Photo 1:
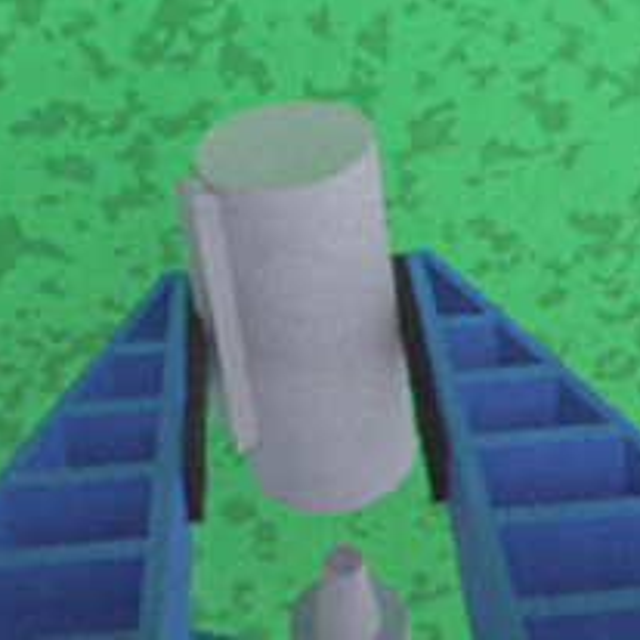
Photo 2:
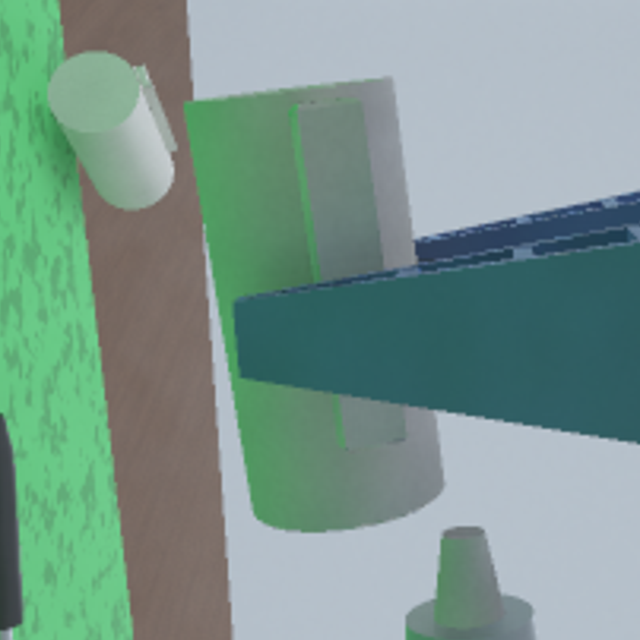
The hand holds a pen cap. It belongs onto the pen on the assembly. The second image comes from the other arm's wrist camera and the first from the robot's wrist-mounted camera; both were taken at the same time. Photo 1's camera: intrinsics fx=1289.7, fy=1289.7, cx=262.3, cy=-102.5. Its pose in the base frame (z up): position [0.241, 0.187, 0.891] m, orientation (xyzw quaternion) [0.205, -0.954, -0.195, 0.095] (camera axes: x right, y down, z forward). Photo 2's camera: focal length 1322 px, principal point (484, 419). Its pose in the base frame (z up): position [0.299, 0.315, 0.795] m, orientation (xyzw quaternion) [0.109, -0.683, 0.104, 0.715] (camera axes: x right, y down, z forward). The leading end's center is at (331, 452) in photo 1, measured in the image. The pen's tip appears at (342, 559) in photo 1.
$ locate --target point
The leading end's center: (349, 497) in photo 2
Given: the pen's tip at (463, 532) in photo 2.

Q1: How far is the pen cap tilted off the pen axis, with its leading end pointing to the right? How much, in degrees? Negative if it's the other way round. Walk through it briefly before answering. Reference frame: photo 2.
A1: Leading end at (349, 497)
30 mm back along its center line: (303, 188)
If it were straight, that would be at (320, 185)
The difference has a component of 16.6 px to the left
At about 11.03 px/mm, that's 16.6 / 11.03 = 1.5 mm
Its back end leans asin(1.5 / 30) = 3° that way, so its leading end points to the right
Answer: 3
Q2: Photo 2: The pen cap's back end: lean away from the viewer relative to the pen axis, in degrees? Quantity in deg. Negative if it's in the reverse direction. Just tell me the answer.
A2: -3
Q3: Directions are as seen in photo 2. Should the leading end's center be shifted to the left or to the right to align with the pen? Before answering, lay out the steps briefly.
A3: Leading end at (349, 497), pen at (463, 532)
Gap along the axis ≈ 4.2 mm
Pushed straight on, it lands at (353, 538)
Its miss has a component of 110.3 px to the left
Scale that way ≈ 10.3 px/mm
Offset = 110.3 / 10.3 = 10.7 mm
Answer: right
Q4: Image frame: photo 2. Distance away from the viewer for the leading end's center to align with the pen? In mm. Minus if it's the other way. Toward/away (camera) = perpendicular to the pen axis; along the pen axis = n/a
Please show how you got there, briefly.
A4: Photo 2: leading end at (349, 497), pen at (463, 532)
Photo 1: leading end at (331, 452), pen at (342, 559)
Let g be the gap along the axis, d the offset away from photo 2's camera, and s the offset to the right in photo 2
s ≈ -10.7 mm
In photo 2 it looks 4.1 mm out along the axis: 0.95 g + 0.3 d + 0.01 s = 4.1
In photo 1 it looks -0.3 mm across the axis (right is positive): 0.99 d + 0.13 s = -0.3
Solving: g = 4.1 mm, d = 1.1 mm
Answer: -1.1
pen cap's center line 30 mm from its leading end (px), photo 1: (295, 217)
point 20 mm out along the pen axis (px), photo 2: (448, 329)
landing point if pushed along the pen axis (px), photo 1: (333, 481)
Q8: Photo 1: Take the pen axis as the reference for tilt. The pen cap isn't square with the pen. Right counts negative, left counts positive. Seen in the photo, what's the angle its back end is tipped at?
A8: 3°
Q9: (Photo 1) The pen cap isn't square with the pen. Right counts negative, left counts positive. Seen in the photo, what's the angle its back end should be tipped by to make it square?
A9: -3°
